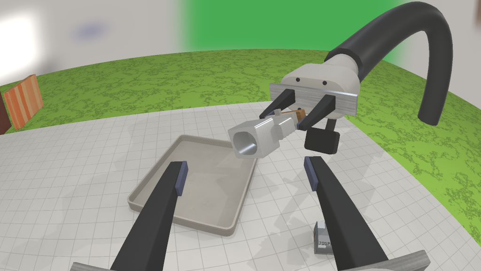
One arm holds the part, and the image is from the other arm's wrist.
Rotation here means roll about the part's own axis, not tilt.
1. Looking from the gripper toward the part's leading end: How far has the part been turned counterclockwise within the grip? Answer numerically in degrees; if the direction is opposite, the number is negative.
-18
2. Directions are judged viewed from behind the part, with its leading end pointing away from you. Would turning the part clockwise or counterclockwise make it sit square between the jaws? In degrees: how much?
18° counterclockwise
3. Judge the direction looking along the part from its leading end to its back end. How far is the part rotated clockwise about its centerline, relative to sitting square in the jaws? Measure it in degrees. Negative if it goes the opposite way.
-18
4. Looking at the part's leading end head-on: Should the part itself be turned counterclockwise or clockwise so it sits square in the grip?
clockwise
